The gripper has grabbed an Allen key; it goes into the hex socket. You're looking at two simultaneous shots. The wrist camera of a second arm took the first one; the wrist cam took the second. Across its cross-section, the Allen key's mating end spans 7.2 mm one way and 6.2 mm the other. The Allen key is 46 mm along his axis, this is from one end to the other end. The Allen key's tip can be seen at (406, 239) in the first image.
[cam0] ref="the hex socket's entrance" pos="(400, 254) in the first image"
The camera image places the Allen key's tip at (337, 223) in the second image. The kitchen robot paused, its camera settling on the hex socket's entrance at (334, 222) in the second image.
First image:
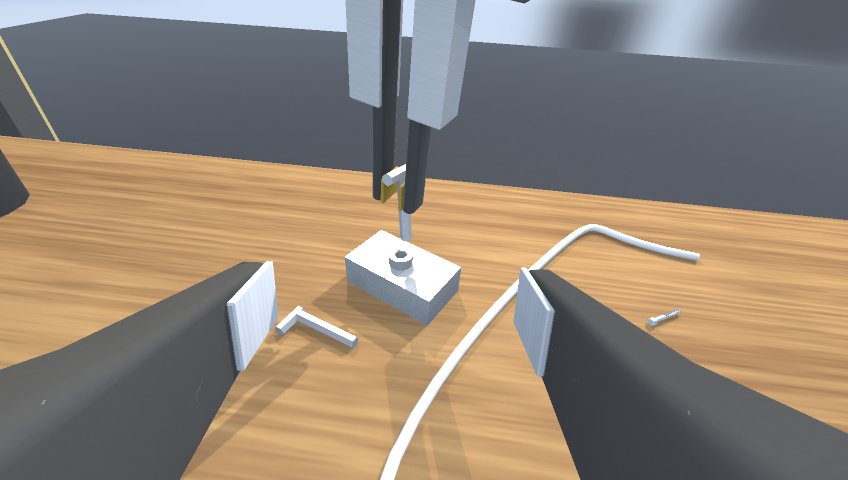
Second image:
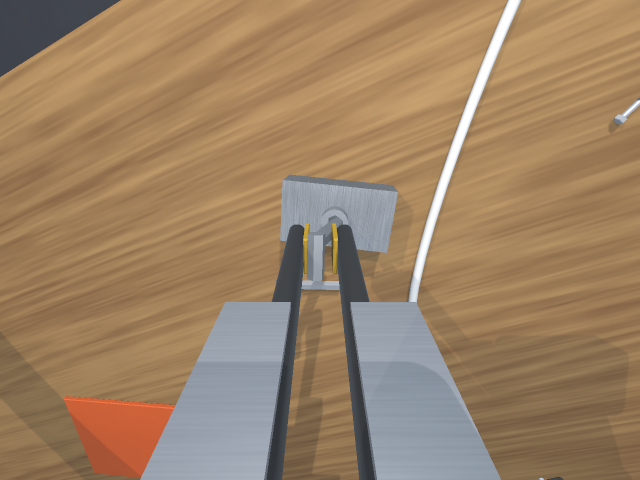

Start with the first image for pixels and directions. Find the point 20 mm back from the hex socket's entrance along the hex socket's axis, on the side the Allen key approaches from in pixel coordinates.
(401, 228)

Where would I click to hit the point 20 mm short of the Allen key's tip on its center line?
(404, 209)

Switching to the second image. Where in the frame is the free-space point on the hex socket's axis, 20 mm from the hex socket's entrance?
(332, 234)

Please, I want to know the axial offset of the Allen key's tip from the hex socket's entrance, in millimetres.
10.9

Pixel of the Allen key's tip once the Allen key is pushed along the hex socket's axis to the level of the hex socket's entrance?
(338, 217)

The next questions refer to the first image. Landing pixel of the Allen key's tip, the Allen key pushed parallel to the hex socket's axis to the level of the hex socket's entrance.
(406, 252)

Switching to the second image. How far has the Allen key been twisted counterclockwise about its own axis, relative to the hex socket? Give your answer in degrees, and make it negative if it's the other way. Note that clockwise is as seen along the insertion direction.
5

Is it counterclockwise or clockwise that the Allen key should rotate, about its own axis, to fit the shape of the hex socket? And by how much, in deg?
5 degrees clockwise

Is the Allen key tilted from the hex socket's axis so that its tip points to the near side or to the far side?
Far side

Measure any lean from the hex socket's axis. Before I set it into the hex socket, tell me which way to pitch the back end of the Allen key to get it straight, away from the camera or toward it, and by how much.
Away from the camera by 6°

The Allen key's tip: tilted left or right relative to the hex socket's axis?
Right

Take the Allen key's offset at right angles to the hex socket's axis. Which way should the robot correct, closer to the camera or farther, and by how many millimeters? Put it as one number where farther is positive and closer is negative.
+3.0 mm

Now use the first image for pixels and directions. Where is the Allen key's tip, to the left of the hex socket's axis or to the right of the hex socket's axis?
Right
